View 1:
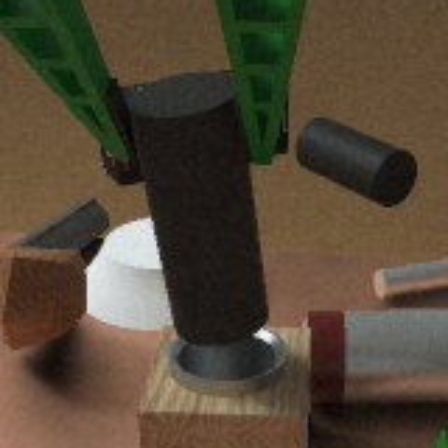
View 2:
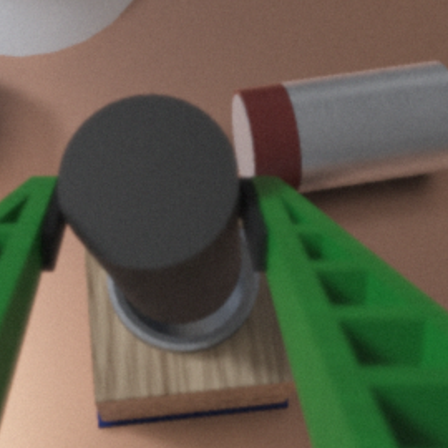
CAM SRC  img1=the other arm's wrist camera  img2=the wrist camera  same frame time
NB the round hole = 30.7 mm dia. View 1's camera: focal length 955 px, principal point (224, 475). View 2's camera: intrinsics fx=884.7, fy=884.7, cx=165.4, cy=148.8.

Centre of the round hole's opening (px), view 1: (226, 350)
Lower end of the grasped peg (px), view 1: (221, 318)
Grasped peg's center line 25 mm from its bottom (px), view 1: (208, 244)
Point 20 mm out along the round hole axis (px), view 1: (225, 291)
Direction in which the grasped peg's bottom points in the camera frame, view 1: [0.14, 0.74, 0.66]
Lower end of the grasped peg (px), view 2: (178, 261)
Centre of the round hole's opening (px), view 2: (183, 273)
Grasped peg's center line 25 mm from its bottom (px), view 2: (169, 237)
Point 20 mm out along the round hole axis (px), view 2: (185, 248)
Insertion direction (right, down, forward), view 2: [-0.01, 0.41, 0.91]
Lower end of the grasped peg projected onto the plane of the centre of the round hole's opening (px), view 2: (177, 274)
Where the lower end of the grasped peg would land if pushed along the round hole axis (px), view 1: (222, 350)
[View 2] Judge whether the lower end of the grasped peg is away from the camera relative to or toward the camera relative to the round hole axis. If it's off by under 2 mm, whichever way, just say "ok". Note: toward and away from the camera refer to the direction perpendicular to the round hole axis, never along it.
ok
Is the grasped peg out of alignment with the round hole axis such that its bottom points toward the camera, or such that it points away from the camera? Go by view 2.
Away
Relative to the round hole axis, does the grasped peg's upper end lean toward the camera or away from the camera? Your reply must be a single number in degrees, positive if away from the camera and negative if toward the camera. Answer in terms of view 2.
-6
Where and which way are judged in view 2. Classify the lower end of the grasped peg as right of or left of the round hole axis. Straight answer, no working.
Left
